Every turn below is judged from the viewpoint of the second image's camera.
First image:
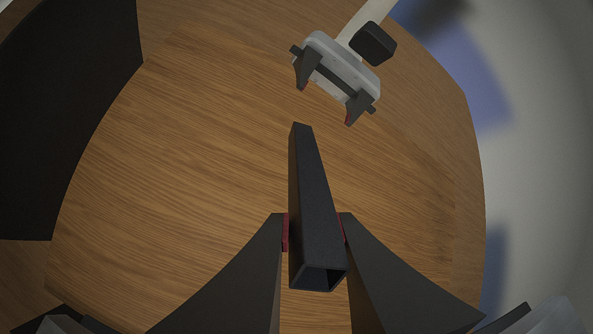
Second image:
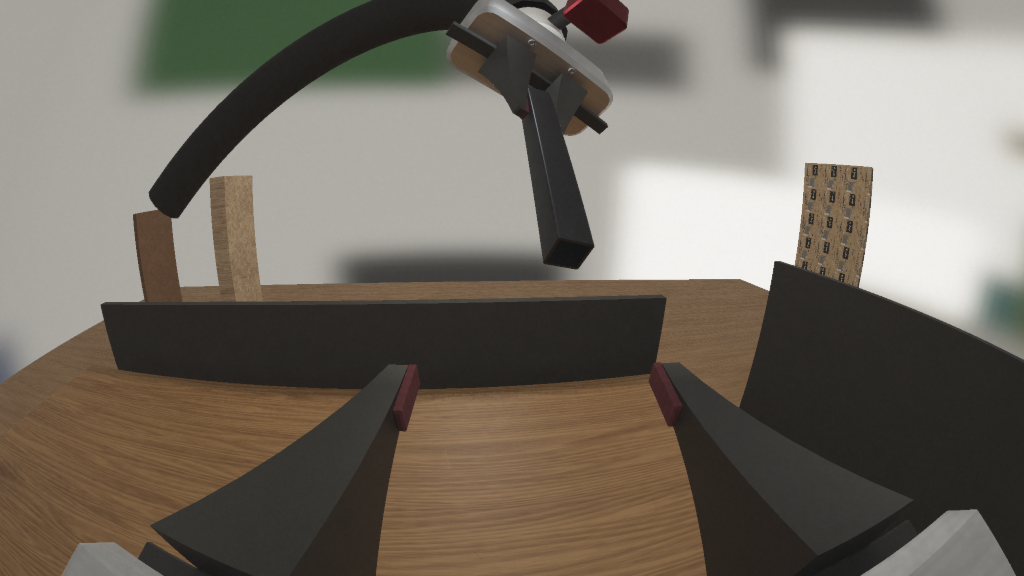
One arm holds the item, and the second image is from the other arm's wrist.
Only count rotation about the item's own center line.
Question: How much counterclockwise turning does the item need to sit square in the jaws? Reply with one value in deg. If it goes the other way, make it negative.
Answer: -18

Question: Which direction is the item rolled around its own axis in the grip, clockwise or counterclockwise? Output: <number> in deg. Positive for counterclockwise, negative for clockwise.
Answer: 18
